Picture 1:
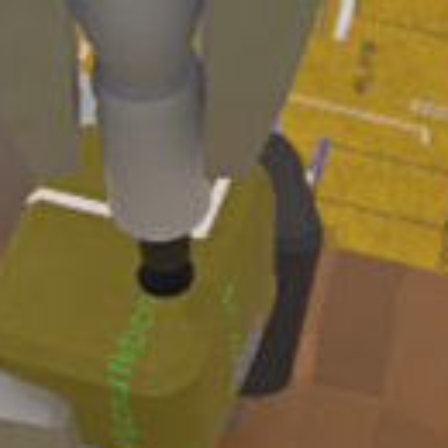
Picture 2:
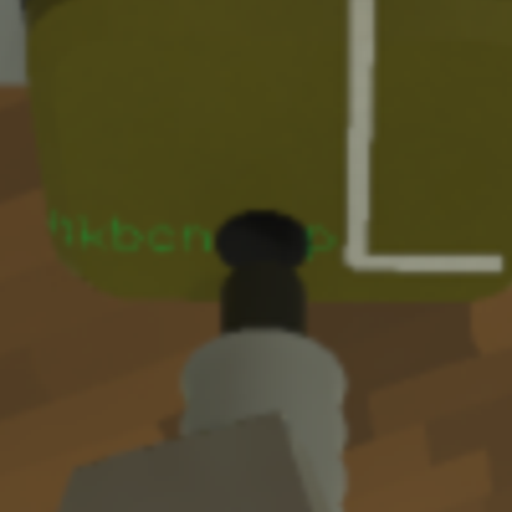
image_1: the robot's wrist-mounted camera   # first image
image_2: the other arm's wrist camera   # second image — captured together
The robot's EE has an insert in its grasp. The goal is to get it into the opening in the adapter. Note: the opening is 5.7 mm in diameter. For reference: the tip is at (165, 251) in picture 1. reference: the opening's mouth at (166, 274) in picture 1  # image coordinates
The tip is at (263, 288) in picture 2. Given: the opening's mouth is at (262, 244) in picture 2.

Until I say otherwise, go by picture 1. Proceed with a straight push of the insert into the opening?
Yes. It's lined up and straight, so push it straight in.
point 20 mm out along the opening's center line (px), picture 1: (147, 103)
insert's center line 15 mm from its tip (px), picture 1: (151, 123)
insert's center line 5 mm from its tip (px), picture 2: (263, 360)
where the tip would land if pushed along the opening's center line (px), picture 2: (263, 246)
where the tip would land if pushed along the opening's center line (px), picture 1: (168, 274)
